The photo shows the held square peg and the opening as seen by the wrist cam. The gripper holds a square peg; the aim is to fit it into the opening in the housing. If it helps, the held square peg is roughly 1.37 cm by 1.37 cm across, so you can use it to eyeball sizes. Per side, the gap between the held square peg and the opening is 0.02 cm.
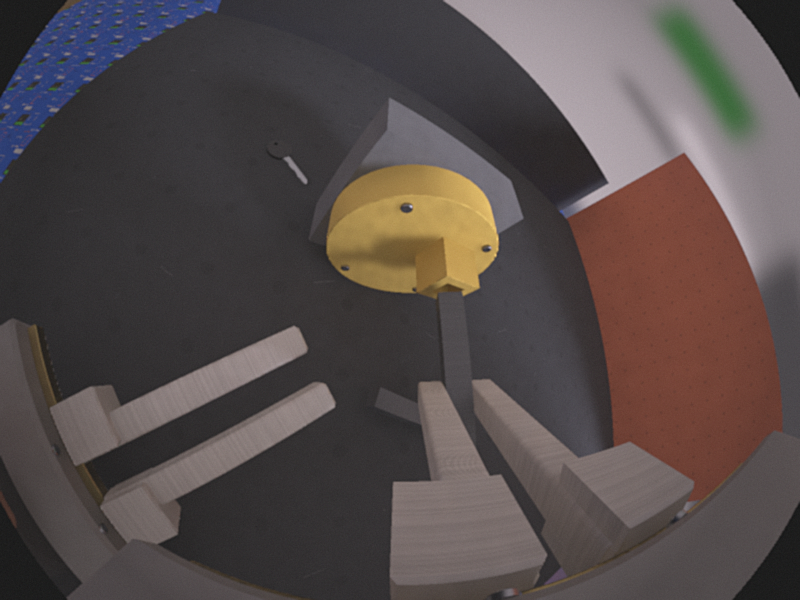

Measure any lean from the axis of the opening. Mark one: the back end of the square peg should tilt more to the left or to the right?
left

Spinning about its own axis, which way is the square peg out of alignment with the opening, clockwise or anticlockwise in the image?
It's out anticlockwise.

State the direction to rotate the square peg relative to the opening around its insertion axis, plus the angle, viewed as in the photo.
clockwise, 35°
